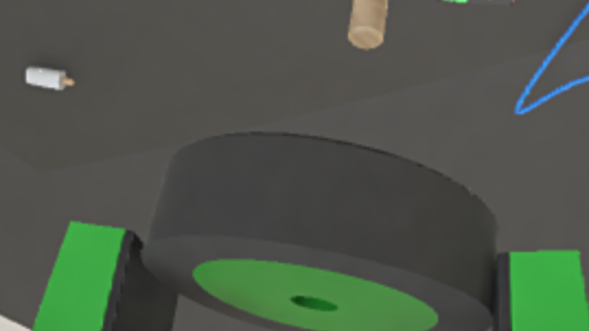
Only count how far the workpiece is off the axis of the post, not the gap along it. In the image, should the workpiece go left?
No
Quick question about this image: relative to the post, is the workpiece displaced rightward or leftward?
It's displaced leftward.
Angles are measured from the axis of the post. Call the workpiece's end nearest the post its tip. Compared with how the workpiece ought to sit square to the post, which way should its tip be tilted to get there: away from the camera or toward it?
Away from the camera
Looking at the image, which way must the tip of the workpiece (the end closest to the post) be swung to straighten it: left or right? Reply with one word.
left
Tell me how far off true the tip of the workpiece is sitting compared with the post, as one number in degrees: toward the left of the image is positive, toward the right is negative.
-2.4°
